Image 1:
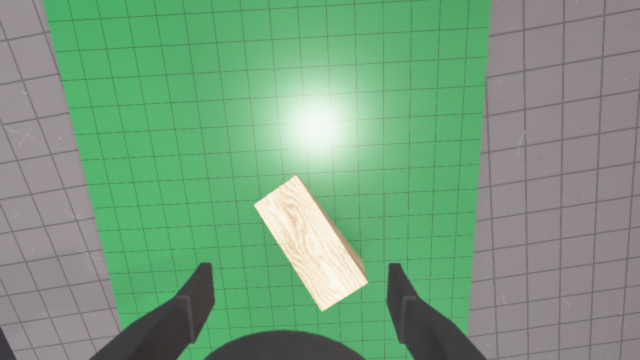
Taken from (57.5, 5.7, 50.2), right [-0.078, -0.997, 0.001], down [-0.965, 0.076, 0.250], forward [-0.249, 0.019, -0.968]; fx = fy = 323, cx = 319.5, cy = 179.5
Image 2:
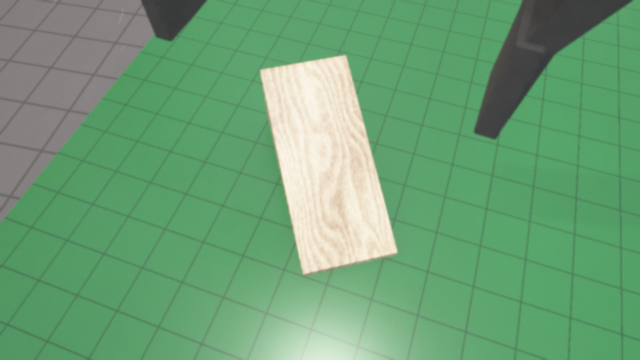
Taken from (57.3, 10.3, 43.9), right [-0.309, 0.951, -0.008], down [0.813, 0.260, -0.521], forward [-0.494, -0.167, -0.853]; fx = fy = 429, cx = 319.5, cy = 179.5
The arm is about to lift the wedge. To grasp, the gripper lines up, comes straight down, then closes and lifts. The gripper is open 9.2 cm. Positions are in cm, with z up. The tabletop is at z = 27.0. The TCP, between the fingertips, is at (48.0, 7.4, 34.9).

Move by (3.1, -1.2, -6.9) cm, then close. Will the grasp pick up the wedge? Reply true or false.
false
